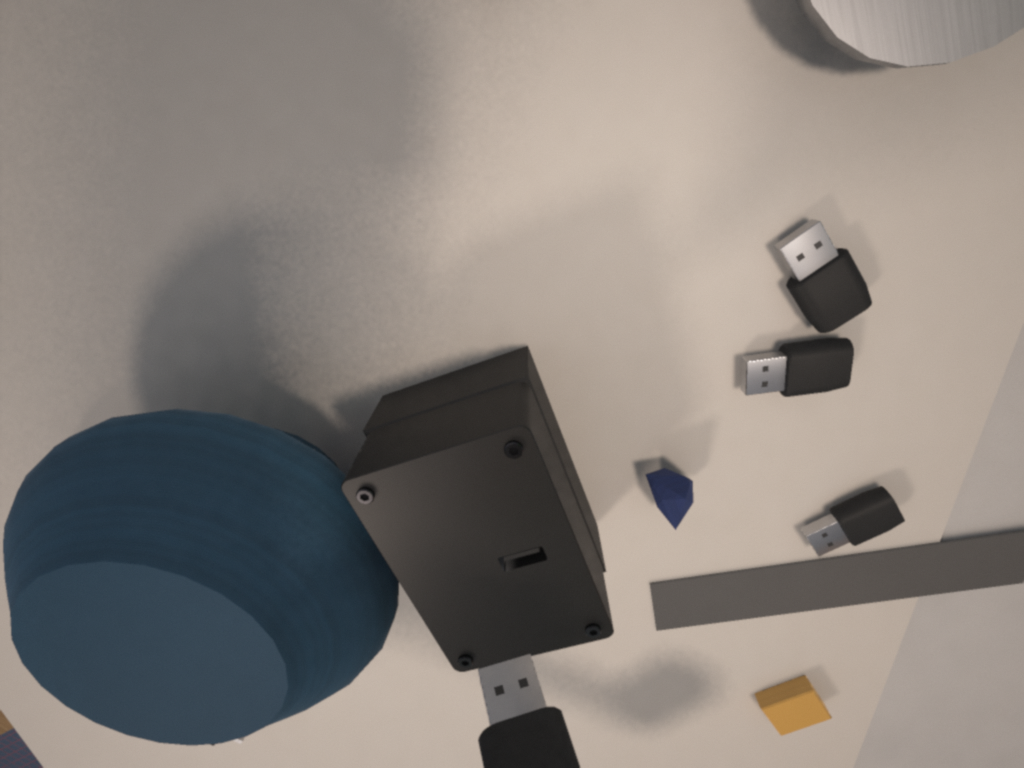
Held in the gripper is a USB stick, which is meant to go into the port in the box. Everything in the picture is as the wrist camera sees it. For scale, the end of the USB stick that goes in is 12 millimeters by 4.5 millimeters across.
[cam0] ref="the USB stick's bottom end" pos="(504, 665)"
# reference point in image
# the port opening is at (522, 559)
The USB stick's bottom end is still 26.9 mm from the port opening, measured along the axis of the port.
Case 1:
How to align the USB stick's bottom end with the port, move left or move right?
Right
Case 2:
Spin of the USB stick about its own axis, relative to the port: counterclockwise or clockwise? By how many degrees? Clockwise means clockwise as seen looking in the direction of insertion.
18 deg clockwise
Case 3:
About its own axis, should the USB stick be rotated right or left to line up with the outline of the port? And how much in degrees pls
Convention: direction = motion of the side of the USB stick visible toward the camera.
18 deg left
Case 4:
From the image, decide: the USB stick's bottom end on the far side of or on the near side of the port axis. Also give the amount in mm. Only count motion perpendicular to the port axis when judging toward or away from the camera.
5 mm to the far side
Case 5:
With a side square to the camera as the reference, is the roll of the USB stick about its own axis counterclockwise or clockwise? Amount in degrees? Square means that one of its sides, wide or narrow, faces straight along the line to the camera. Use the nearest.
6 deg clockwise
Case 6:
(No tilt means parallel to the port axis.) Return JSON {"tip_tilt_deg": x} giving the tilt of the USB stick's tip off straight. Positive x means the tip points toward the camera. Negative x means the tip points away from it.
{"tip_tilt_deg": 10}
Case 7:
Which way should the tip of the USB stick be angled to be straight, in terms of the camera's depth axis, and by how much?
Away from the camera, 10°
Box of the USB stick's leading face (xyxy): [477, 652, 530, 678]
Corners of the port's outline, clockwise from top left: (496, 558), (542, 545), (548, 560), (503, 571)
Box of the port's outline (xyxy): [496, 545, 548, 571]
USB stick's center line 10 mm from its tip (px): (517, 712)
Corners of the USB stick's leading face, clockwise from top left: (477, 668), (530, 652), (530, 662), (478, 678)
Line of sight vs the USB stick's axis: 65 deg
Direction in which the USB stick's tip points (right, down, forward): [-0.27, -0.55, 0.79]
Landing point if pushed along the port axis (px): (508, 573)
